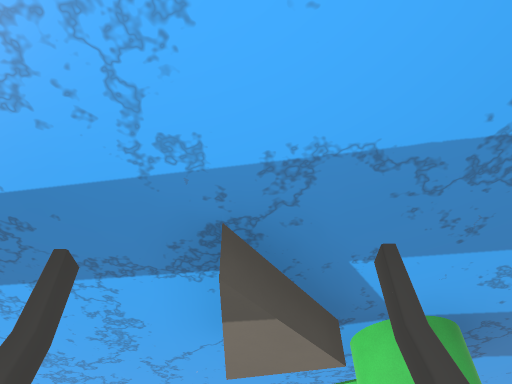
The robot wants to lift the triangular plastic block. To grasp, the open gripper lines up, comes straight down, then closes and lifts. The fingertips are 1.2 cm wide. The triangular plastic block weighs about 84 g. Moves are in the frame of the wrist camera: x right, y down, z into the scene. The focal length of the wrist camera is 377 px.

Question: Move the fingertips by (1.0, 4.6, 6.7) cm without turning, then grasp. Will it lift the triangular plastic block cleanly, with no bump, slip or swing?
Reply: Yes.
